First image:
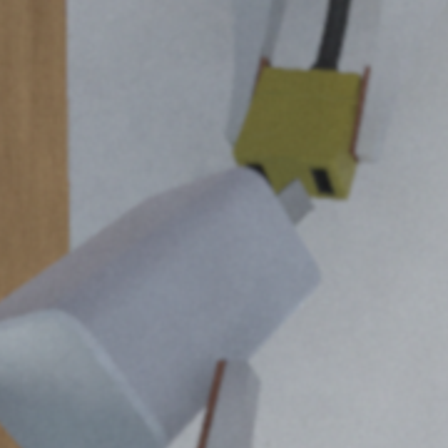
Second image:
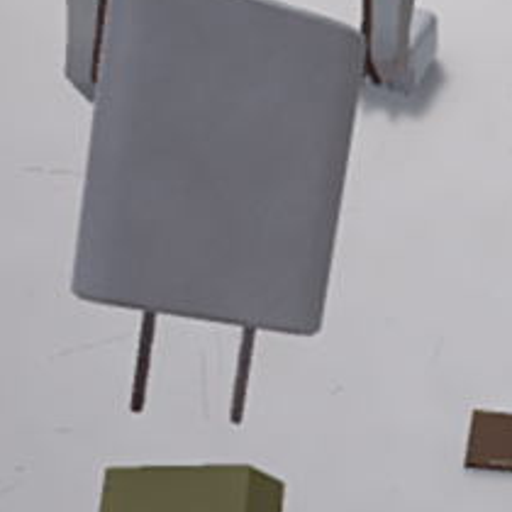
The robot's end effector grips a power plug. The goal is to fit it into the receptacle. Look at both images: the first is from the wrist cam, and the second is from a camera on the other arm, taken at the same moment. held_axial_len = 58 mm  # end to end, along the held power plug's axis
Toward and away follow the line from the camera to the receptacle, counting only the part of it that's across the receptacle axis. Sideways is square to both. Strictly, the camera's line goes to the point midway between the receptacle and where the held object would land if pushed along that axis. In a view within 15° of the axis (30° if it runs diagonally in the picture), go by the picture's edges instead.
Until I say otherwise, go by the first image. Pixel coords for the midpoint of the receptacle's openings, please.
(290, 179)
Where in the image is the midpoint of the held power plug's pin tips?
(279, 200)
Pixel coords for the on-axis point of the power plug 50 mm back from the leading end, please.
(90, 364)
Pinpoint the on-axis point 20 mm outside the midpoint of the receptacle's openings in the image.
(263, 264)
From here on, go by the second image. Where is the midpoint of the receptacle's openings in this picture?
(199, 474)
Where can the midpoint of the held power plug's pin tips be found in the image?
(187, 414)
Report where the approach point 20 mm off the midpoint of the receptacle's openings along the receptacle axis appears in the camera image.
(215, 347)
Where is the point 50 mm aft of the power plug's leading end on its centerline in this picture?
(238, 66)
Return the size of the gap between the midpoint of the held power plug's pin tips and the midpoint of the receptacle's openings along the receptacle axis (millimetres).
8.1 mm
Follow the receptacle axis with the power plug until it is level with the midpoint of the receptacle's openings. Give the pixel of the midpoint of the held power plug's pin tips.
(179, 468)
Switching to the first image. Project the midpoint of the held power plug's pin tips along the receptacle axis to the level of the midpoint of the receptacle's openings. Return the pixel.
(290, 167)
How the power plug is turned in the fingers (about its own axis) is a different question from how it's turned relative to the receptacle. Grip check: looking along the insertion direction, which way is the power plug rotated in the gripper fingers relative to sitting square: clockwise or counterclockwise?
Counterclockwise
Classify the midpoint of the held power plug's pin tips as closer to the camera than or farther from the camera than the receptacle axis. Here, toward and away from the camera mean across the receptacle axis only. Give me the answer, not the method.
Closer
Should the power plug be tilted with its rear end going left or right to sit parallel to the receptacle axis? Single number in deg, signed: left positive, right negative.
-21
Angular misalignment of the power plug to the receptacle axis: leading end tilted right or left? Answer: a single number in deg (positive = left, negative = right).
-21
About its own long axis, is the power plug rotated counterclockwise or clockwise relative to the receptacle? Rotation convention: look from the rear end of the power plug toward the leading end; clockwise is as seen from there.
Counterclockwise
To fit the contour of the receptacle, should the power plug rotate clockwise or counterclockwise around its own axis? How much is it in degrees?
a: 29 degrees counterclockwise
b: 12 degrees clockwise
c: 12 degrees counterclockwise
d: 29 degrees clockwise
d
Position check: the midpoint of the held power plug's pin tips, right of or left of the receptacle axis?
Left
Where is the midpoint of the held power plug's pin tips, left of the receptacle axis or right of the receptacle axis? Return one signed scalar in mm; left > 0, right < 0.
0.7
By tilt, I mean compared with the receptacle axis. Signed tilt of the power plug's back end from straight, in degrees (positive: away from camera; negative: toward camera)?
-16°
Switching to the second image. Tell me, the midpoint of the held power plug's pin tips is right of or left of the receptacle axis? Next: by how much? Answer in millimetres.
Left, 2.6 mm
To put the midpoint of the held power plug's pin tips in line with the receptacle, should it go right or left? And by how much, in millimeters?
Right, 2.6 mm
